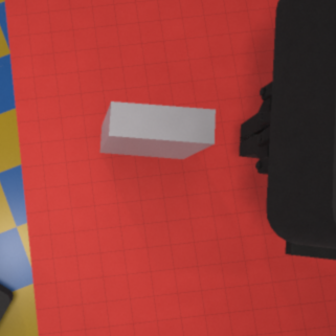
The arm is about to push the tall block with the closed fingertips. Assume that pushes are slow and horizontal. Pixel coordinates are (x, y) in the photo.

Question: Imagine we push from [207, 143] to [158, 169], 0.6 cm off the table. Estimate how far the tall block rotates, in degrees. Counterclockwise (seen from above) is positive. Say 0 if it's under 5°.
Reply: -22
